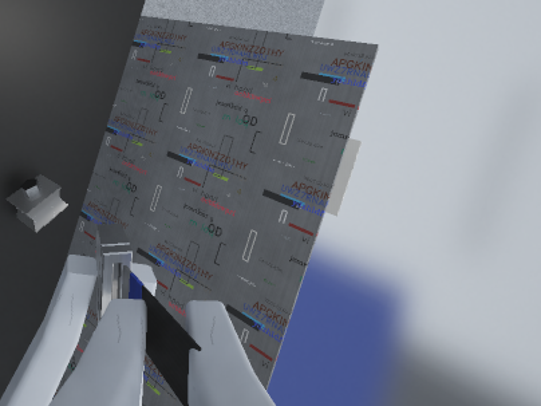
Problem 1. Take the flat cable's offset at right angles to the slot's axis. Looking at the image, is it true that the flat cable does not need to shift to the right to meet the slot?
Yes
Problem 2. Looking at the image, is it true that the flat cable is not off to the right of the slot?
No
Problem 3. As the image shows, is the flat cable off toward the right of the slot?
Yes
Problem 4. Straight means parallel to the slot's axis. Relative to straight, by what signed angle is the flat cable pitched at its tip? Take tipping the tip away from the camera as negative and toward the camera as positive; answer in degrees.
+8°
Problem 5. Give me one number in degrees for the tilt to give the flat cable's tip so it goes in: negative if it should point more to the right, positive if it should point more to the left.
-15°
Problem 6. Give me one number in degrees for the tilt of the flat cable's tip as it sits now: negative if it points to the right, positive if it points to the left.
+15°
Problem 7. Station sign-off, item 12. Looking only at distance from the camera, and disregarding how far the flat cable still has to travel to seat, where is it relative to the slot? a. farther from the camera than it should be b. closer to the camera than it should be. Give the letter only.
b
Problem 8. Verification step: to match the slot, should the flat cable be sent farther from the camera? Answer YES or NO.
YES
